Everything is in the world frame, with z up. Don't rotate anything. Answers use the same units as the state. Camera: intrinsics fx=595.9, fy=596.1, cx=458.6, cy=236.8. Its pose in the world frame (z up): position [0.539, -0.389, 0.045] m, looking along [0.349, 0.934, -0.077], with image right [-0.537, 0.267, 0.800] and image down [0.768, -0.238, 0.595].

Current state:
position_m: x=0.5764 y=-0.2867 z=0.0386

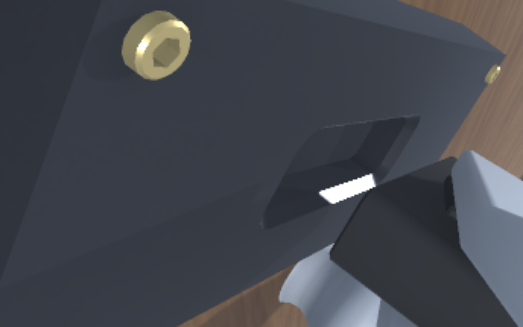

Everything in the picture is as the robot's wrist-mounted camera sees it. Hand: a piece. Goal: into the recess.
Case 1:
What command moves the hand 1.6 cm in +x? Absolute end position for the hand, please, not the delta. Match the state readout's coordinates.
x=0.5924 y=-0.2867 z=0.0386

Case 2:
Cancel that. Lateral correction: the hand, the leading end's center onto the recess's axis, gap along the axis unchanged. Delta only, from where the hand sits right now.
x=-0.0003 y=-0.0002 z=0.0000
